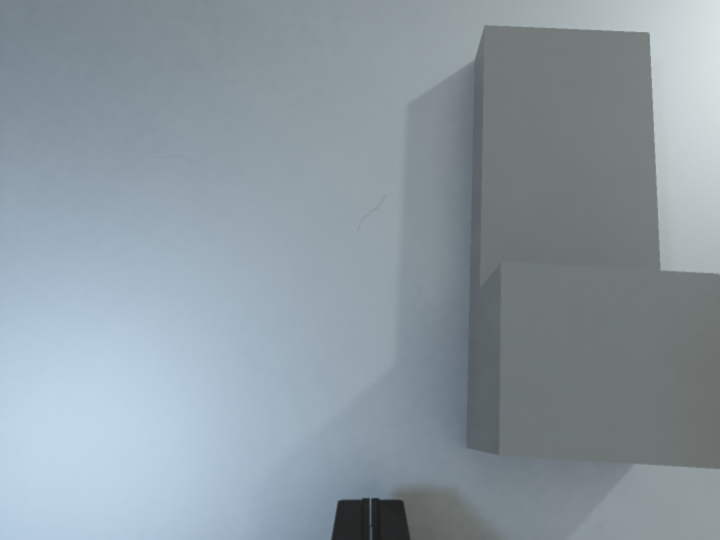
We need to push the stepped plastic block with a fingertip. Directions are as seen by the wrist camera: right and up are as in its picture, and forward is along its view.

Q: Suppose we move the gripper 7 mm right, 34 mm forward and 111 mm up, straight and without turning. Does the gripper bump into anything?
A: No.
